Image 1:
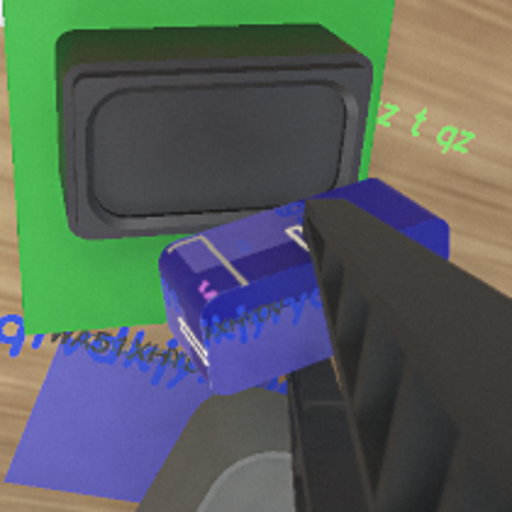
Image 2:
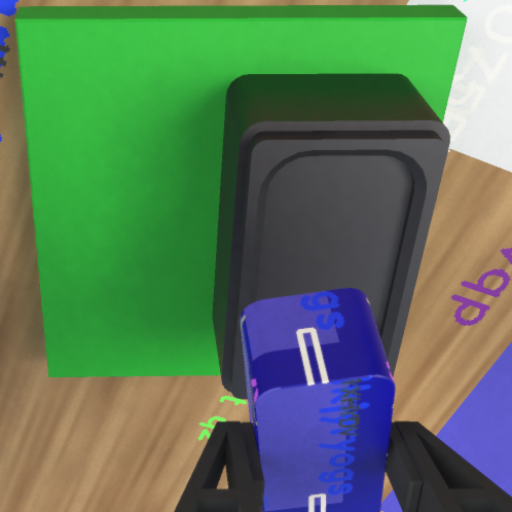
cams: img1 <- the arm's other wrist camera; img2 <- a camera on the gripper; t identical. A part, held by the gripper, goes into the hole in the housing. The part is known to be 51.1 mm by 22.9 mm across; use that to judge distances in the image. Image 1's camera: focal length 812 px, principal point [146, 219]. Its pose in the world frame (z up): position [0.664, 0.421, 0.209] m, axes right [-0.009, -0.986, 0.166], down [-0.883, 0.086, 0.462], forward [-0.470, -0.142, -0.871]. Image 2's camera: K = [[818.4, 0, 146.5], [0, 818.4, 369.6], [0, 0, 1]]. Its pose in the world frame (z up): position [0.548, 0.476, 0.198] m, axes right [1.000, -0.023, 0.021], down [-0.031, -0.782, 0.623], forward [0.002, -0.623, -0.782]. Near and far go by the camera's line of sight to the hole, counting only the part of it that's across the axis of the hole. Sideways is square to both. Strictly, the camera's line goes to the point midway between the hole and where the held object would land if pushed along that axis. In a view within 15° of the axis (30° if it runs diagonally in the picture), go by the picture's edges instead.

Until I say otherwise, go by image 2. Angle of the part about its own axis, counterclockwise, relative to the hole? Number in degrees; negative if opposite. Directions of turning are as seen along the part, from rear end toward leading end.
9
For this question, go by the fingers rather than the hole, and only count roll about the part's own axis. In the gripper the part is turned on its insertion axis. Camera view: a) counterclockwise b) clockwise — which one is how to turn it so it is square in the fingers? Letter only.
b
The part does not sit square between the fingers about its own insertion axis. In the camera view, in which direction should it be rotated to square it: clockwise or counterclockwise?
Clockwise
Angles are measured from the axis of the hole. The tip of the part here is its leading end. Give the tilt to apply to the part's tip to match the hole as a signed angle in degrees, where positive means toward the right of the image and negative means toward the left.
-3°
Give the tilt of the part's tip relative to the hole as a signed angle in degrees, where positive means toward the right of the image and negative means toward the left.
+3°
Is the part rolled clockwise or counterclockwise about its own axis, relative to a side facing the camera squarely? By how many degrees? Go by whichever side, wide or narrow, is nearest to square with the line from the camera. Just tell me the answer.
7 degrees clockwise
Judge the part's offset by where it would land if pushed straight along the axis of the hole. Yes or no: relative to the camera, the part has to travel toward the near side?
Yes
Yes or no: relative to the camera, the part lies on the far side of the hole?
Yes
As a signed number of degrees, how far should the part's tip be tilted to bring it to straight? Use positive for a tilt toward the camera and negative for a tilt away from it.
-11°
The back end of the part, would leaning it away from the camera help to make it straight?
No
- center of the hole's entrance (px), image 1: [223, 156]
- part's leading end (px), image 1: [278, 256]
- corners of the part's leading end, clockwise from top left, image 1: [154, 246], [386, 171], [385, 265], [170, 341]
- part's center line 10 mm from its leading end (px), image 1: [303, 280]
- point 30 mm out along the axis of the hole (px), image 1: [261, 216]
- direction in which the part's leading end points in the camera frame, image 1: [-0.35, -0.42, 0.84]
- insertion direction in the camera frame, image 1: [-0.17, -0.46, 0.87]
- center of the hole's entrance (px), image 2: [327, 283]
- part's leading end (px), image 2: [304, 384]
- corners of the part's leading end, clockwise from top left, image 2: [238, 302], [369, 283], [357, 449], [253, 462]
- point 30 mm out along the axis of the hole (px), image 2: [357, 367]
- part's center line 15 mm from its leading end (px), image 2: [318, 446]
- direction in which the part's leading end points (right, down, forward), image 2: [-0.04, -0.76, 0.65]
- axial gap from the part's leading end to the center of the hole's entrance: 29.4 mm
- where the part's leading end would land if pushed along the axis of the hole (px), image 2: [282, 301]
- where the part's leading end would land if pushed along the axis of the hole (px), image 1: [239, 193]
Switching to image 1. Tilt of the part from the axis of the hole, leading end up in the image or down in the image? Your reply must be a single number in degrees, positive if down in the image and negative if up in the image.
1
